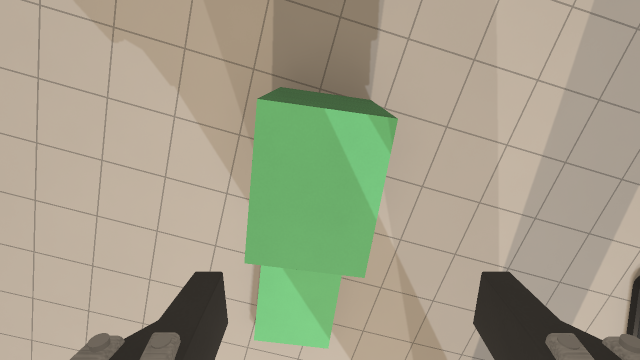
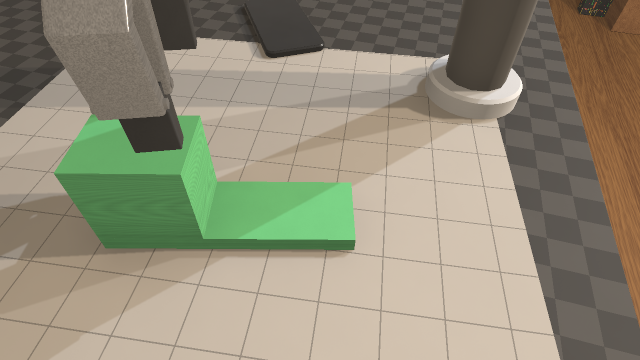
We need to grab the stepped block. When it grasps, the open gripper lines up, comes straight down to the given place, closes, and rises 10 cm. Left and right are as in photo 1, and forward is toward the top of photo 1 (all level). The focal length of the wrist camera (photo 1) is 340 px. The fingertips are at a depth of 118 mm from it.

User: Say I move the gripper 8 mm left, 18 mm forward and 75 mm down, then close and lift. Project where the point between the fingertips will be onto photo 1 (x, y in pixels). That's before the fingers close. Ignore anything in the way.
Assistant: [325, 179]

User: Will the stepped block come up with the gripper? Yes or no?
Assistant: Yes
